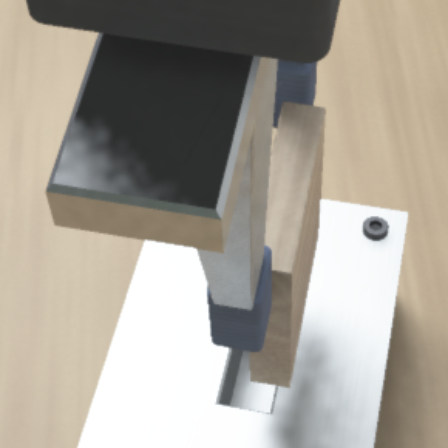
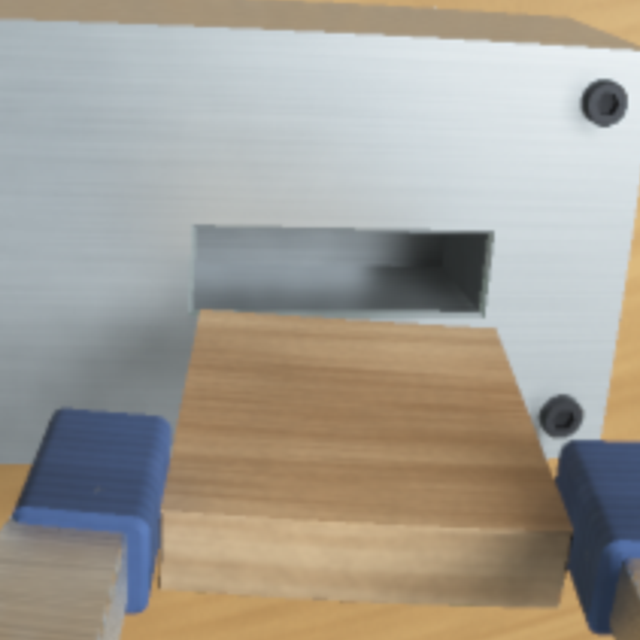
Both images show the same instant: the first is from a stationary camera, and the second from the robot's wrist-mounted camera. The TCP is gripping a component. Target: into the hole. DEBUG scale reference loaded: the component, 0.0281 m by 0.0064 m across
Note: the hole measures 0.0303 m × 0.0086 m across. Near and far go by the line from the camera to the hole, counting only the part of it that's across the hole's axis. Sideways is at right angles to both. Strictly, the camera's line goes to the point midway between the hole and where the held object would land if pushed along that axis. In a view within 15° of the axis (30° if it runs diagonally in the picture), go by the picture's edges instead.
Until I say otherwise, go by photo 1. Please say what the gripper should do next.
Tilt the component's rear end 9.3° to the far side, pivoting on its leading end. Shift the component 4.0 mm left and 2.0 mm to the far side. Then guide it straight in.
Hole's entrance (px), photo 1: (261, 331)
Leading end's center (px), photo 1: (285, 306)
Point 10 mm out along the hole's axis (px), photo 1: (262, 296)
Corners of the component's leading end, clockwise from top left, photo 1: (282, 230), (318, 236), (289, 388), (250, 381)
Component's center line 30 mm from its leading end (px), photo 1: (287, 214)
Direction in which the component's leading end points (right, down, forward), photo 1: [0.00, 0.57, 0.82]
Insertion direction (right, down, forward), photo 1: [-0.02, 0.70, 0.72]
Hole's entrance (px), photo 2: (343, 273)
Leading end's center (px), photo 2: (346, 349)
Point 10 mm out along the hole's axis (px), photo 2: (363, 307)
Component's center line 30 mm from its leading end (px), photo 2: (360, 504)
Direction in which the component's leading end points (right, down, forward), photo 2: [-0.02, -0.26, 0.97]
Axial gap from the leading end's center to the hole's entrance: 10.2 mm
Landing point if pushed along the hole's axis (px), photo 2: (326, 312)
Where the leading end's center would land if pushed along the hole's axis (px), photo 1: (284, 341)
